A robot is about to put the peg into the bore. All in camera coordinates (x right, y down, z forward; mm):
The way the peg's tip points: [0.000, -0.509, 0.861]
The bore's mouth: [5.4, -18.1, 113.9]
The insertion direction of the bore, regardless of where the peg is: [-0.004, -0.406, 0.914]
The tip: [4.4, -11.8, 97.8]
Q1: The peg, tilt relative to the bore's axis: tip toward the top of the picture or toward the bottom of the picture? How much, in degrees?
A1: 6.7° up

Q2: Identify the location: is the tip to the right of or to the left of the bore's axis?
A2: Left

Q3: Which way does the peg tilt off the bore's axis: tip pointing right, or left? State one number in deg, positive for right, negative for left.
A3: 0.2

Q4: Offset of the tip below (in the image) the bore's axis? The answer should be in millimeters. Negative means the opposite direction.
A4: -0.9
